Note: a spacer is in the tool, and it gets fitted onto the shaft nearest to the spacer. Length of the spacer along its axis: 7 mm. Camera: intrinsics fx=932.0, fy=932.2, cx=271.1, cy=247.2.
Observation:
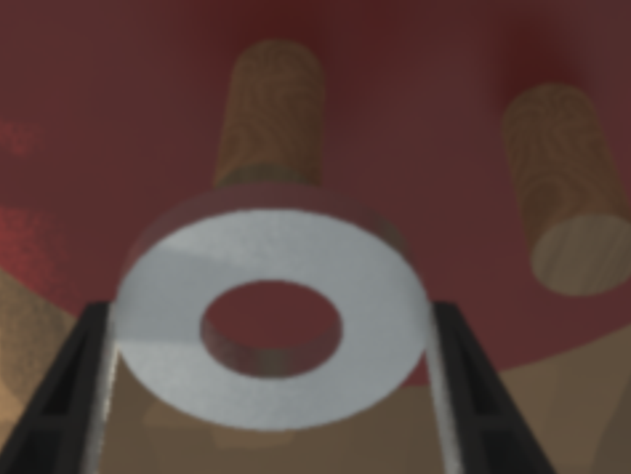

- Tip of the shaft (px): (265, 208)
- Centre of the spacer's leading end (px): (271, 301)
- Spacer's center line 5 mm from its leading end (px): (271, 321)
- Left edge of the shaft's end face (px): (210, 203)
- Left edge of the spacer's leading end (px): (119, 294)
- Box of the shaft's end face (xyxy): [210, 163, 320, 249]
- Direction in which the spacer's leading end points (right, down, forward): [0.00, -0.66, 0.75]
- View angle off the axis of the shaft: 39 deg
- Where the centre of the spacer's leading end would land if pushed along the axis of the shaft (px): (273, 280)

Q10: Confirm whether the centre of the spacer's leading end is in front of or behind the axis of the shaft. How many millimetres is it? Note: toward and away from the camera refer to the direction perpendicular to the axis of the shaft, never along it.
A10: Behind, 16.8 mm

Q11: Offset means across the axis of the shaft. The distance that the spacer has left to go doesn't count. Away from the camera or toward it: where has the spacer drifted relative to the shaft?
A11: Away from it

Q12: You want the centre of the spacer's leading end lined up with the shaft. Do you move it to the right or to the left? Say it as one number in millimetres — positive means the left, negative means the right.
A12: 2.6

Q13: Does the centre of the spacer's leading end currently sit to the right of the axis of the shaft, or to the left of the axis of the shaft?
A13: Right

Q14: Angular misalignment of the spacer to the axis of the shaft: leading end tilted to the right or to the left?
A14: Left
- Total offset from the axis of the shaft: 17.0 mm
